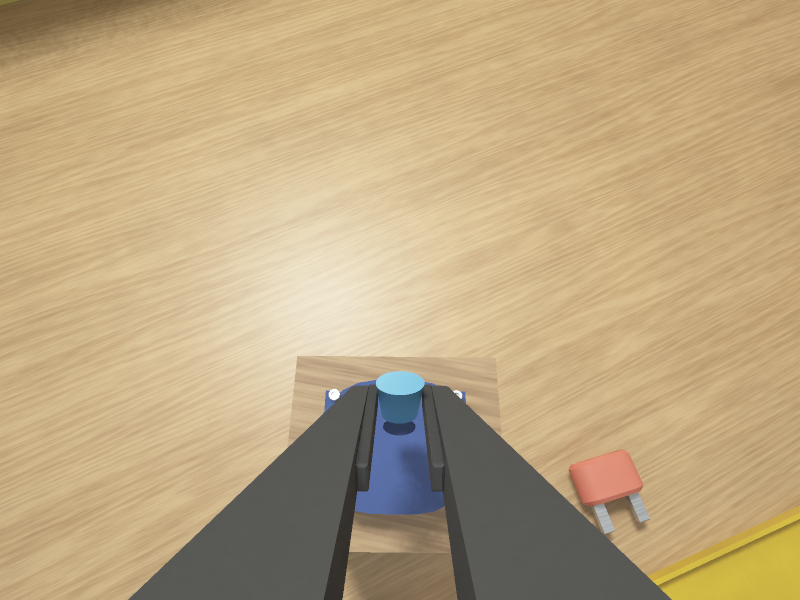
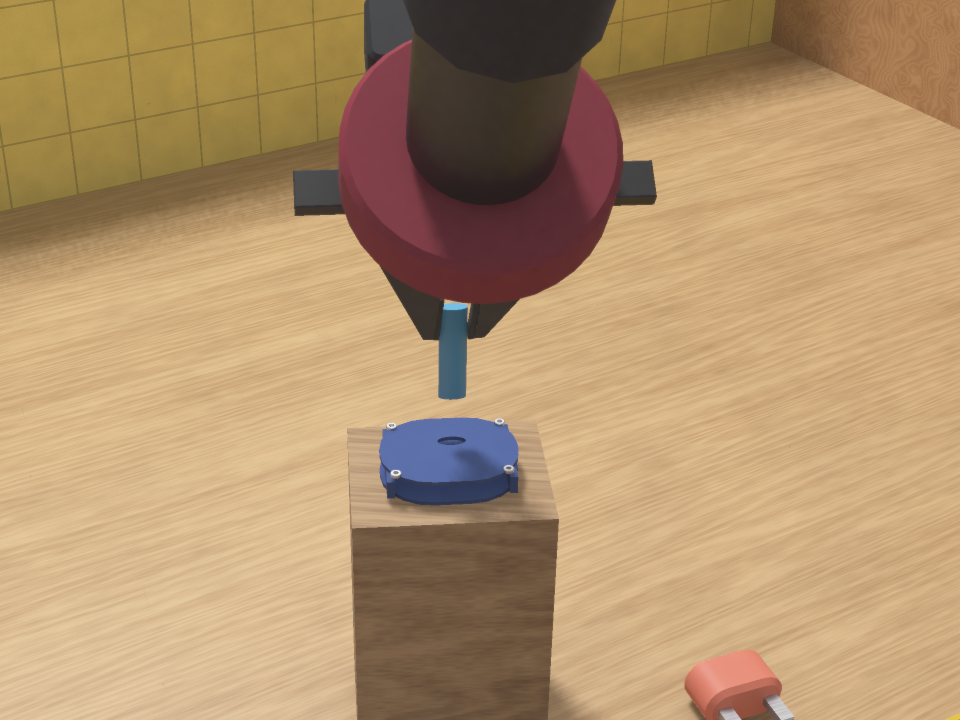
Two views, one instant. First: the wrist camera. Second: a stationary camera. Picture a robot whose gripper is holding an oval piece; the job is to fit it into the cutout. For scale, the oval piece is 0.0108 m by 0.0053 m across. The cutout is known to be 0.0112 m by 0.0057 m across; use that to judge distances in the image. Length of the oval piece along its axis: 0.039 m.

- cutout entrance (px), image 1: [399, 426]
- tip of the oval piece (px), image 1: [399, 414]
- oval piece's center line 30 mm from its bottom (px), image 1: [400, 392]
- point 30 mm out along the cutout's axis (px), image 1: [399, 412]
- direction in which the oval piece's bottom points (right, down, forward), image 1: [0.00, 0.41, 0.91]
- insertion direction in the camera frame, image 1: [0.00, 0.40, 0.92]
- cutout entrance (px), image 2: [451, 440]
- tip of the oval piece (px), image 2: [452, 396]
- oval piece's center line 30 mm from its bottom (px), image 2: [453, 327]
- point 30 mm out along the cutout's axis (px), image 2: [452, 375]
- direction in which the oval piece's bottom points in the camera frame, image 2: [-0.02, 0.86, 0.51]
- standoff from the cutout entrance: 20.1 mm
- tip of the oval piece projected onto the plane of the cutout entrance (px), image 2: [451, 439]
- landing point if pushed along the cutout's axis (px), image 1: [399, 424]
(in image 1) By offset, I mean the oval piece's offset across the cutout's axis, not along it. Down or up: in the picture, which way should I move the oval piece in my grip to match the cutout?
down
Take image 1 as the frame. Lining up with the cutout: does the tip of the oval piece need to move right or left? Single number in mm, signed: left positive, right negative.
0.1
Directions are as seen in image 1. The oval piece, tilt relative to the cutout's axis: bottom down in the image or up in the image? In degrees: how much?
down, 1°
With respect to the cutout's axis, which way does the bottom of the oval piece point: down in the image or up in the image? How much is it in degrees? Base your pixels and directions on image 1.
down, 1°
